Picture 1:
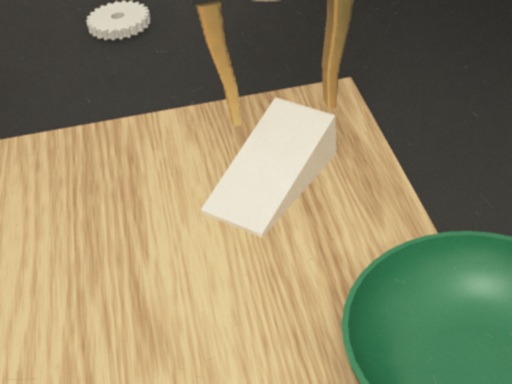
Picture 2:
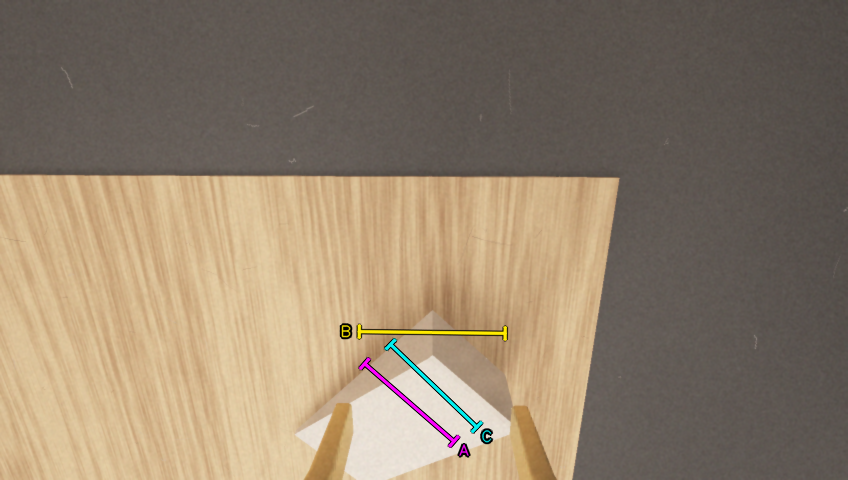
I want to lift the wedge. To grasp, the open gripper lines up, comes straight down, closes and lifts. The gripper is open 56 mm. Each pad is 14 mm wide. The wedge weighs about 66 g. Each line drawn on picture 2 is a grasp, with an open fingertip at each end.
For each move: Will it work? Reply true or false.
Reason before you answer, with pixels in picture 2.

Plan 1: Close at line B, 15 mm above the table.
Open fingertips: (359, 331) and (505, 333)
Way in: clear.
The fingers overlap it by 16 mm from their tips.
They meet a corner or a slope.
That's too steep for friction to hold.
Answer: false
